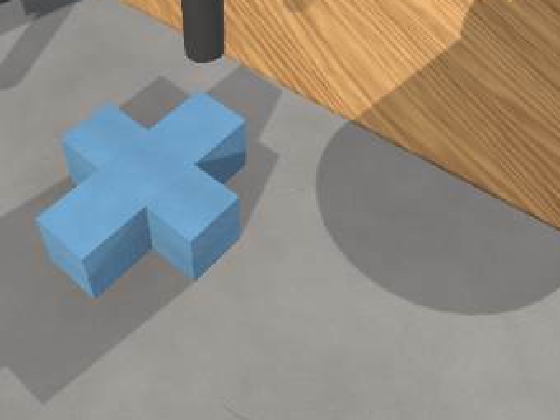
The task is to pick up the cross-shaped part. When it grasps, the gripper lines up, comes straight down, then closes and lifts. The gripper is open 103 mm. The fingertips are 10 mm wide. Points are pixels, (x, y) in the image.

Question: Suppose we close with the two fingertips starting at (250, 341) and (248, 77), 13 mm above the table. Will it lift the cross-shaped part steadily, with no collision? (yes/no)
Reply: no
